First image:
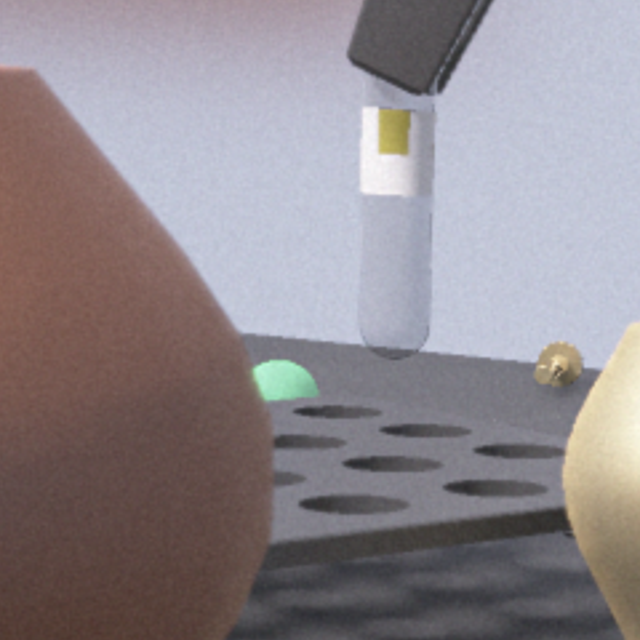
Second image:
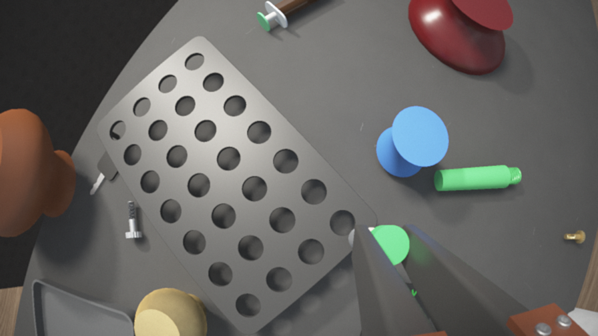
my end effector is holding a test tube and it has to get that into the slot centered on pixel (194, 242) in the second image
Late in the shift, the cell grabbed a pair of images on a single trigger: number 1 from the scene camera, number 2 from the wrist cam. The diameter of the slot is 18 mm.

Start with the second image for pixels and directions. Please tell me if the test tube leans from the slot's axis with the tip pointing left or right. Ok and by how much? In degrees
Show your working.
Tip at (357, 238)
50 mm back along its center line: (379, 243)
If it were straight, that would be at (377, 241)
The difference has a component of 1.3 px right
At about 2.0 px/mm, that's 1.3 / 2.0 = 0.6 mm
Its rear end leans asin(0.6 / 50) = 1° that way, so its tip points left
Answer: left, 1°
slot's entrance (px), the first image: (353, 504)
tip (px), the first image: (393, 358)
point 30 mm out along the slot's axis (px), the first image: (354, 317)
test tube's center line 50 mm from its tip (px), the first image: (399, 109)
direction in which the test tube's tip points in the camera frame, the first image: [-0.05, 0.98, 0.19]
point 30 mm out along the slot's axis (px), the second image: (176, 244)
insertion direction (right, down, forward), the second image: [0.01, 0.20, 0.98]
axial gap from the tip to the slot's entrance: 10.2 mm
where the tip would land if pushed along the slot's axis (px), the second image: (354, 237)
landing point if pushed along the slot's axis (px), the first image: (393, 408)
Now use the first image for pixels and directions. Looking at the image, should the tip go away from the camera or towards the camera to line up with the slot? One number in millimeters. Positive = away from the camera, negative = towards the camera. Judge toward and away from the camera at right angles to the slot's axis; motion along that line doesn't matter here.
-111.6
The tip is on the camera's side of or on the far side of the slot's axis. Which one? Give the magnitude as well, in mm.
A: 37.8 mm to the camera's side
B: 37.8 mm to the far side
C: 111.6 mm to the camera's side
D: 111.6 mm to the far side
D
